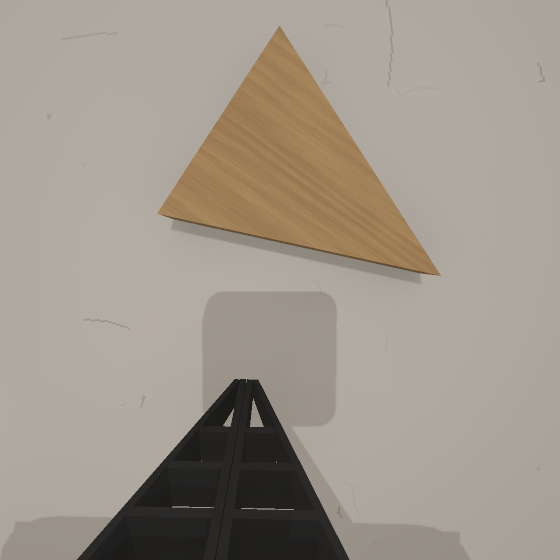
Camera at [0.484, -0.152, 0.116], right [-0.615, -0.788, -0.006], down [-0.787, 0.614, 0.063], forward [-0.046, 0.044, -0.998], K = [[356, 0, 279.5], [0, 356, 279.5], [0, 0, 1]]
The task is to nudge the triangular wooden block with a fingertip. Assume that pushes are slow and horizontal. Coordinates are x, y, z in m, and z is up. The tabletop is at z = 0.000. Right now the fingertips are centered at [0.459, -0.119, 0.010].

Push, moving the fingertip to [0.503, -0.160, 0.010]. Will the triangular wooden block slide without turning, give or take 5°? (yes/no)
no
